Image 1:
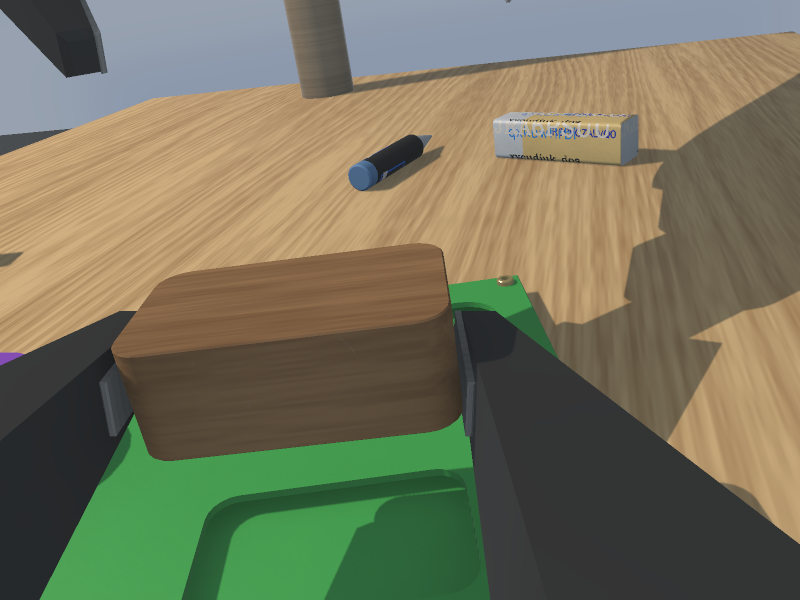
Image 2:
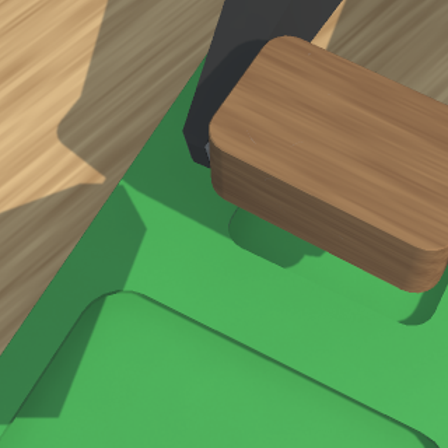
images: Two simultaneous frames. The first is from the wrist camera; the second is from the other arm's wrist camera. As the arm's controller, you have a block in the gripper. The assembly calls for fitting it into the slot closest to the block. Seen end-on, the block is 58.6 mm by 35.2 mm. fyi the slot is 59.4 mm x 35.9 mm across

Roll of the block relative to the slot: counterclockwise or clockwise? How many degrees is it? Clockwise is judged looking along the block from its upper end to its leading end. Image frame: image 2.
clockwise, 2 degrees
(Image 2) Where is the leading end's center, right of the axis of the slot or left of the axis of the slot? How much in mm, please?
left, 2.7 mm
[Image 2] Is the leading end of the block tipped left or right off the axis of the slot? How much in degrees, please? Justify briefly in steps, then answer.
Leading end at [345, 186]
20 mm back along its center line: [354, 140]
If it were straight, that would be at [354, 140]
The difference has a component of 0.0 px left
At about 4.61 px/mm, that's 0.0 / 4.61 = 0.0 mm
Its upper end leans asin(0.0 / 20) = 0° that way
Answer: 0 degrees
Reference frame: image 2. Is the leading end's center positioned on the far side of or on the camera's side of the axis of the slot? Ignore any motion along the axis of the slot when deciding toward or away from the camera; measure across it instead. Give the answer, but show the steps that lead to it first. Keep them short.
Image 2: leading end at [345, 186], slot at [348, 230]
Image 1: leading end at [310, 392], slot at [332, 539]
Let g be the gap along the axis, d the offset away from image 2's camera, and s the offset to the right in image 2
s ≈ -2.7 mm
In image 2 it looks 10.1 mm out along the axis: 0.47 g + 0.88 d + 0.01 s = 10.1
In image 1 it looks 27.9 mm out along the axis: 0.73 g - 0.68 d - 0.04 s = 27.9
Solving: g = 32.6 mm, d = -5.9 mm
Answer: camera's side
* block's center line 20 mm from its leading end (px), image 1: [290, 302]
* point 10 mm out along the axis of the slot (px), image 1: [324, 502]
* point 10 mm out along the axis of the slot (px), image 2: [351, 212]
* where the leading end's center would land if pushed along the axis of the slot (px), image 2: [334, 247]
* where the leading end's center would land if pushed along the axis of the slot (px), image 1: [338, 517]
